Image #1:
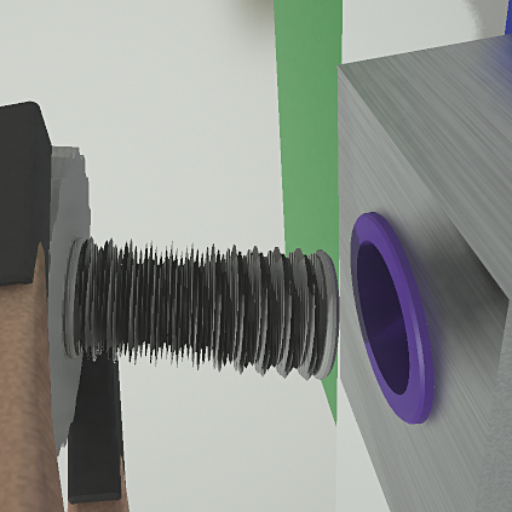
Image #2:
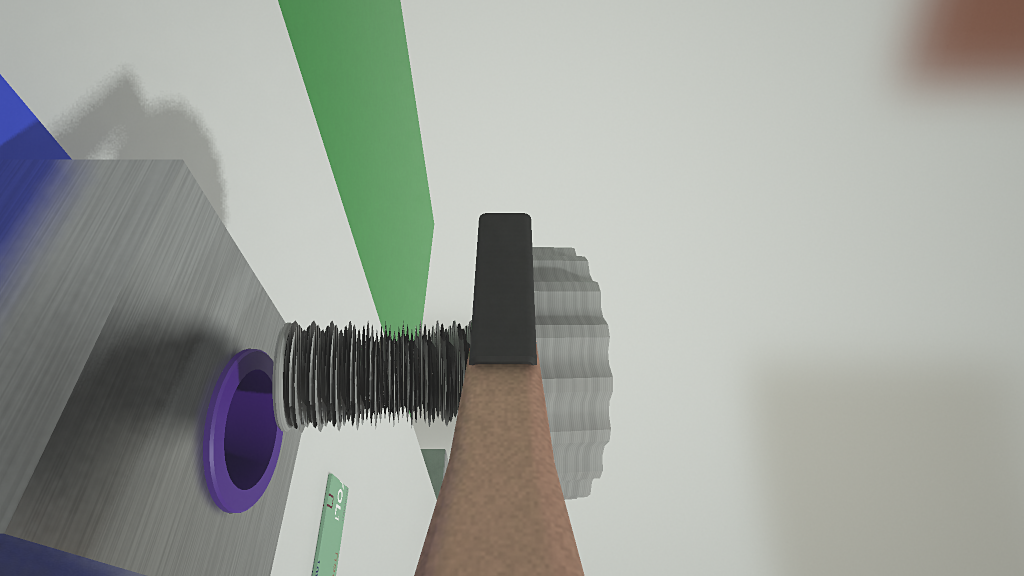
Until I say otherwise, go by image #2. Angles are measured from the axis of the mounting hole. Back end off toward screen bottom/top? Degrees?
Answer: Toward screen top, 2.0°

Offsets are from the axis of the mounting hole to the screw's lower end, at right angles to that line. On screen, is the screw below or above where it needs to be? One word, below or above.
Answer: above

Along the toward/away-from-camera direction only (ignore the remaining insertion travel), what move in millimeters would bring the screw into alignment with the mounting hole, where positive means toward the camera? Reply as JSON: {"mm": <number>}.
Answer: {"mm": -2.4}

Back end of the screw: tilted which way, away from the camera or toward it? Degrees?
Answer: Away from the camera, 11.5°
